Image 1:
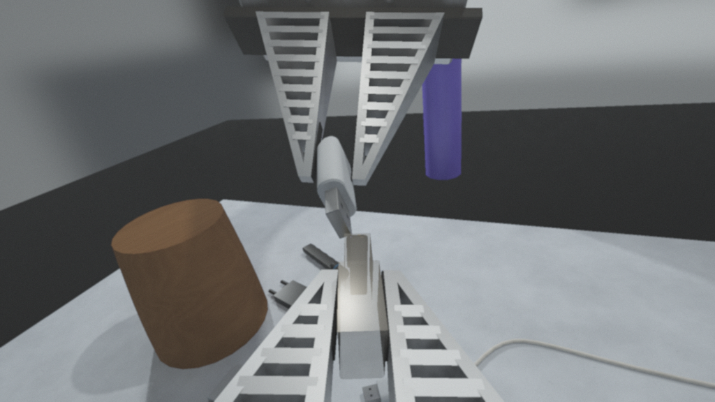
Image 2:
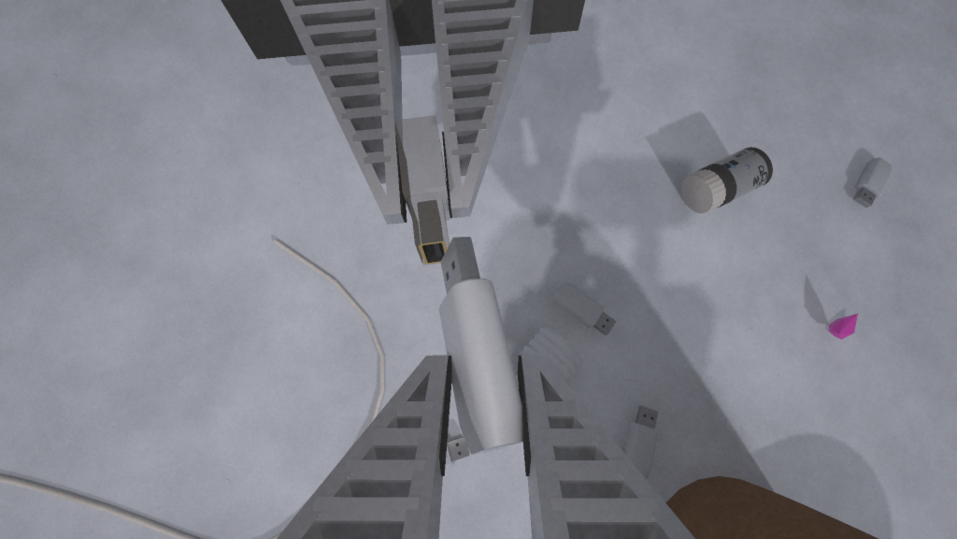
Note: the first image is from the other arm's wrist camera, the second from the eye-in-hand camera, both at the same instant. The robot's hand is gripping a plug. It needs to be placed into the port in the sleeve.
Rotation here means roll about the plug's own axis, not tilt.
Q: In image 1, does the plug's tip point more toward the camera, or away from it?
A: Toward

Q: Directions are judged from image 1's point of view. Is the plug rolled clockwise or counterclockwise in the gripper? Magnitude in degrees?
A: Counterclockwise, 19°
